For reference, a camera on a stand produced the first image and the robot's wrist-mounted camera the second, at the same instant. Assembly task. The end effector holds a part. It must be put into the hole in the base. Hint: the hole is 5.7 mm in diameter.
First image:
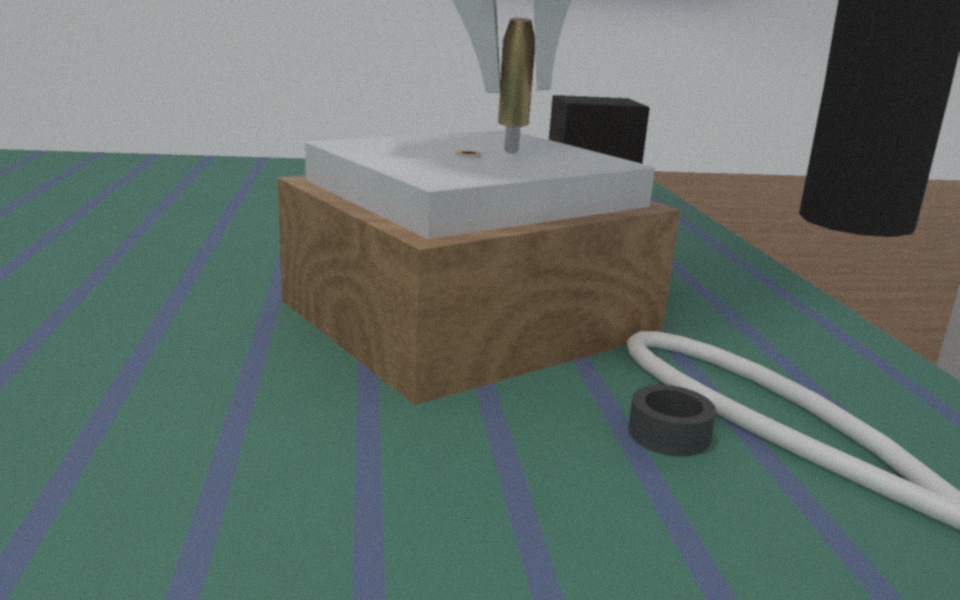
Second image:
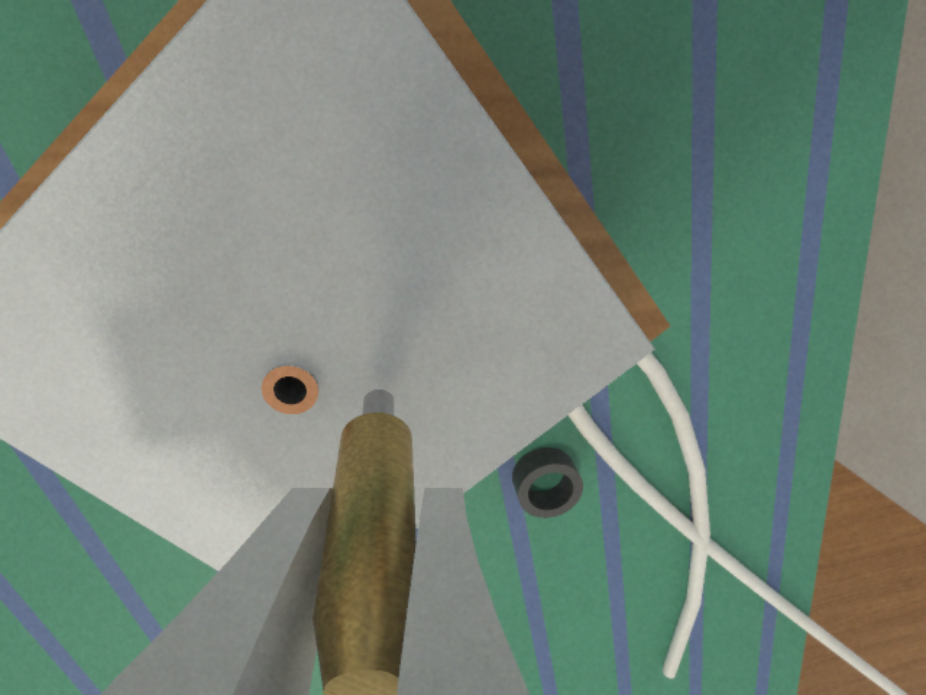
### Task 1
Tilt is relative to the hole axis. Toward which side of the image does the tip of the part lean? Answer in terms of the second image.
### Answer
Left
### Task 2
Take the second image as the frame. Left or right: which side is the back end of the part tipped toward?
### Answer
Right
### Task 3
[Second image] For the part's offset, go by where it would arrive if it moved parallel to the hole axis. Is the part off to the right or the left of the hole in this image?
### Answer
The right
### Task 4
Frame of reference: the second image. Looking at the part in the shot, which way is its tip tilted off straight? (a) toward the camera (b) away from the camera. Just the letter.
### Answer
a
